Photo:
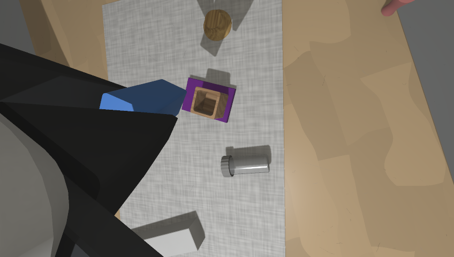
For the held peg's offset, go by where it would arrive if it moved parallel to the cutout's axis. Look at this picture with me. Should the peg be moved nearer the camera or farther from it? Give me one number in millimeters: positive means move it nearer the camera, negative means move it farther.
+3.6 mm
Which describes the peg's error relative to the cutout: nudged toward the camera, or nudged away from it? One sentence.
It's nudged away from the camera.
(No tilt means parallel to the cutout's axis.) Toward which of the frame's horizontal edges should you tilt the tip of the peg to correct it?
Toward the bottom edge
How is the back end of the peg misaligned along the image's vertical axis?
Tilted down
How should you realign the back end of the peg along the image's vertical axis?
Tilt it up
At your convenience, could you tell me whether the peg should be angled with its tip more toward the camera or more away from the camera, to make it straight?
Toward
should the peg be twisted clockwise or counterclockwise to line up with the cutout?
counterclockwise
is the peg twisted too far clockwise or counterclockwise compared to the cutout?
clockwise
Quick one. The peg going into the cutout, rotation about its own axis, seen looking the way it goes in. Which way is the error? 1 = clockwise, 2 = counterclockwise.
1
